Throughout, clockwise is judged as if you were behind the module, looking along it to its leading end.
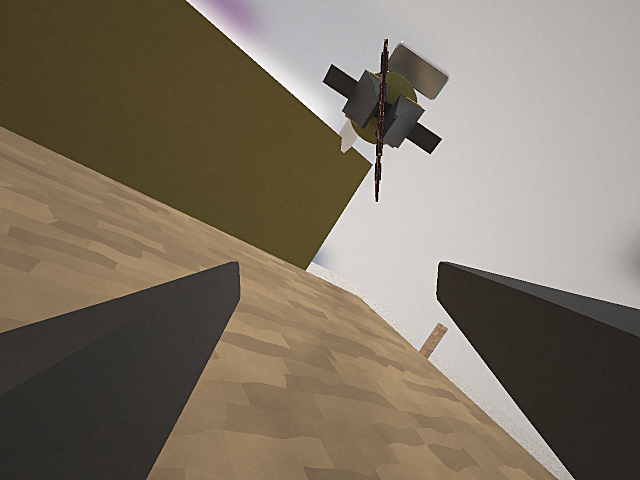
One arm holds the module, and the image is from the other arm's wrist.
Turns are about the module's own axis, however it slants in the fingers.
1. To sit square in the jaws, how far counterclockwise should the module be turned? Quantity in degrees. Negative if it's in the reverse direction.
+32
